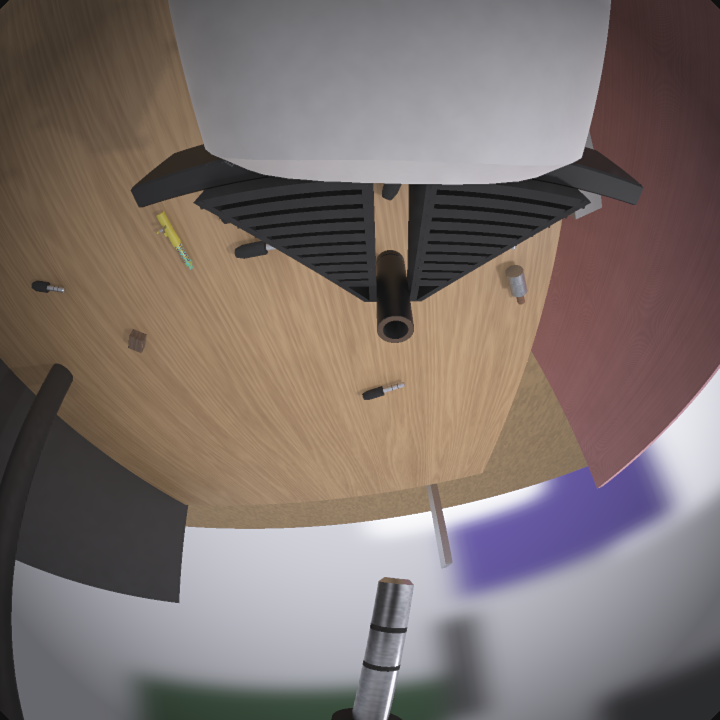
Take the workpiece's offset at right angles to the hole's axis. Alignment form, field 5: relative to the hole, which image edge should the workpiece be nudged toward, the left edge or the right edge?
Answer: Right edge

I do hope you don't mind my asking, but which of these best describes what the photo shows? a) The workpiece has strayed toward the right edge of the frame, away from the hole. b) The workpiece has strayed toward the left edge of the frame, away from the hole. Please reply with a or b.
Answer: b

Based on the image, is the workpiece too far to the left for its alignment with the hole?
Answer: Yes

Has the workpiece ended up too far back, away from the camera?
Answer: Yes

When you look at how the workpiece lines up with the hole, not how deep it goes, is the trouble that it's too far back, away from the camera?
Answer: Yes

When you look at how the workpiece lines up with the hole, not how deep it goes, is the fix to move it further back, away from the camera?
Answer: No

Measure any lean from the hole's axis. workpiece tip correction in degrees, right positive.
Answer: -8.1

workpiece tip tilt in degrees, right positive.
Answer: 8.1

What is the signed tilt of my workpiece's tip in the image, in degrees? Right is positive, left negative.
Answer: 8.1°

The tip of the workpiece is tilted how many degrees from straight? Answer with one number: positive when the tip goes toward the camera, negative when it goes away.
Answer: +2.4°
